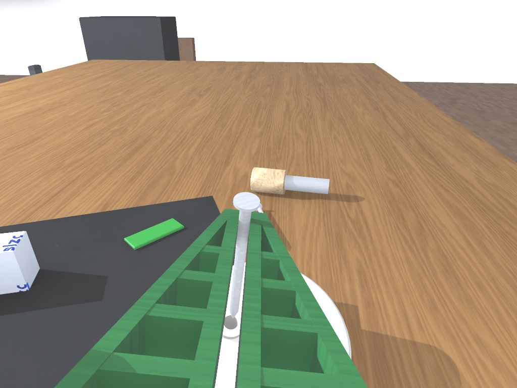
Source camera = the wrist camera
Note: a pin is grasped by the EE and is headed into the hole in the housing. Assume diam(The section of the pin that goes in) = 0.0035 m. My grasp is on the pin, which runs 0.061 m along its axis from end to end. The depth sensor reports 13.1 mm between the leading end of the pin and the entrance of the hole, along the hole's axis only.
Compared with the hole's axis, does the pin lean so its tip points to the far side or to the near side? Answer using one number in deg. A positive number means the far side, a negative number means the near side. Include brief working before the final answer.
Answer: If it were straight, the pin would be seen about 26° from end-on
It's seen about 32° from end-on
Its rear end leans 32 - 26 = 6° to the far side, so its tip points to the near side
Answer: -6
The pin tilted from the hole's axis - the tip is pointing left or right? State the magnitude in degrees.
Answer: 5° right
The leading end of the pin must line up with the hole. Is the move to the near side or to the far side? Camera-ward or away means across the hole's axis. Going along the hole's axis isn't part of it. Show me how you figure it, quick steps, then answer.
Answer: Tip at (233, 317), hole at (230, 322)
Gap along the axis ≈ 13.1 mm
Pushed straight in, it lands at (229, 331)
Its miss has a component of 9.8 px to the near side
Scale that way ≈ 2.28 px/mm
Offset = 9.8 / 2.28 = 4.3 mm
Answer: Far side
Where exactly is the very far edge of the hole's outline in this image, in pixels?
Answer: (232, 315)
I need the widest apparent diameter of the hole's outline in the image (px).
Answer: 15
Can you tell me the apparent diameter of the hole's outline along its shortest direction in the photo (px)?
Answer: 14
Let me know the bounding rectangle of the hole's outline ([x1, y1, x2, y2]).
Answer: [223, 315, 238, 329]
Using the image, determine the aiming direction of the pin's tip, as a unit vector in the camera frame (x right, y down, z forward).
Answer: [-0.11, 0.77, 0.62]
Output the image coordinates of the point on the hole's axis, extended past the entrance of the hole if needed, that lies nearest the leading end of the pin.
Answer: (234, 307)
